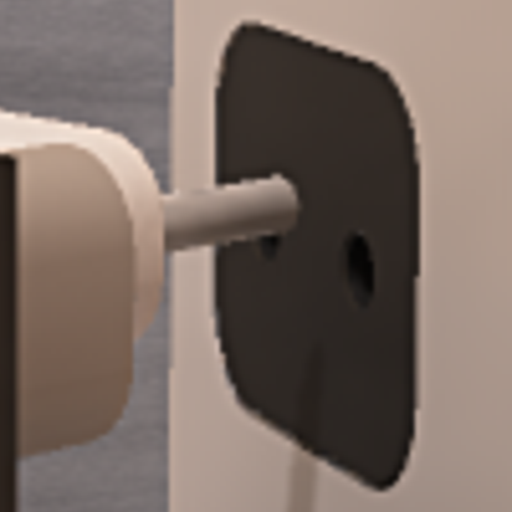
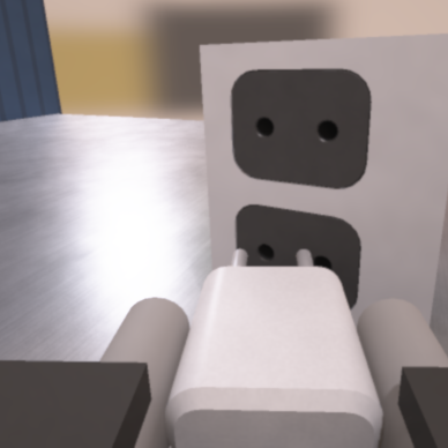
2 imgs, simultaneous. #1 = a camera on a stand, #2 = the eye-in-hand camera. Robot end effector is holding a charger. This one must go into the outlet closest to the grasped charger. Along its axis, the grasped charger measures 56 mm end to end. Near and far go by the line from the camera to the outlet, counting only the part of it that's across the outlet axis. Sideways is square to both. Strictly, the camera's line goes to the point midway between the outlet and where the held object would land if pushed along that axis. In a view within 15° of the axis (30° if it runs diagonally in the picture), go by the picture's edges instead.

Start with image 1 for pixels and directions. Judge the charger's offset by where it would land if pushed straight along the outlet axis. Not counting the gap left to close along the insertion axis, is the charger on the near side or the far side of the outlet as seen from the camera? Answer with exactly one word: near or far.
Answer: far
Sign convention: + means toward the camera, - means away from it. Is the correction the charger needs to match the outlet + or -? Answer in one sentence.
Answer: The correction is +.
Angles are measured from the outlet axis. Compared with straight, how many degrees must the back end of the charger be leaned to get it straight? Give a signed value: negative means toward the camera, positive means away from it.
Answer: +23°
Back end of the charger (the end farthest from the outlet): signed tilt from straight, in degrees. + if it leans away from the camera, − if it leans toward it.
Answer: -23°
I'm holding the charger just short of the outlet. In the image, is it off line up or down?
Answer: up
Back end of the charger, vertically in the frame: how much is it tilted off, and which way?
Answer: 4°, down
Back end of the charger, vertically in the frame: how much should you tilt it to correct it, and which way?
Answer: 4°, up
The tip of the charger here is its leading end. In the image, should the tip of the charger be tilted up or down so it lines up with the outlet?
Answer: down
